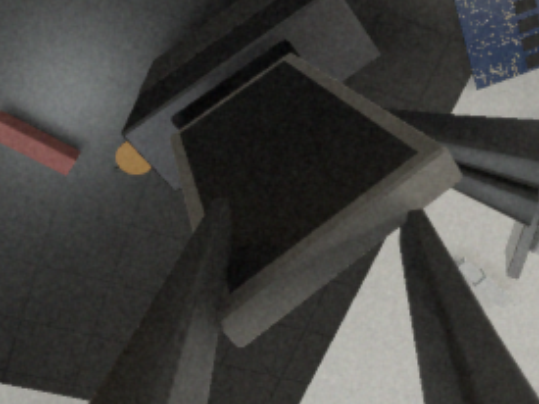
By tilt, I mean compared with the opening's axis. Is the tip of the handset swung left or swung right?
It's swung left.
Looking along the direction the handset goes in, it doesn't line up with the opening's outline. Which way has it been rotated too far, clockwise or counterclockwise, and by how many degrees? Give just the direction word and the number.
clockwise 3.6
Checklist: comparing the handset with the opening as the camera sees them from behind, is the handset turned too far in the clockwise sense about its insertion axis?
Yes
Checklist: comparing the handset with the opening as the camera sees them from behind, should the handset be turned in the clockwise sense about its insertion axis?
No
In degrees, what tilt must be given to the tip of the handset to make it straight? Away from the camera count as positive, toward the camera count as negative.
-8.4°
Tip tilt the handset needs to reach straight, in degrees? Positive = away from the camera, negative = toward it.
-8.4°
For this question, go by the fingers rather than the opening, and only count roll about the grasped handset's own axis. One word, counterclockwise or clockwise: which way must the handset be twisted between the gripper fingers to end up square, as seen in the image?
clockwise
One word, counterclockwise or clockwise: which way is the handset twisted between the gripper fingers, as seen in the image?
counterclockwise
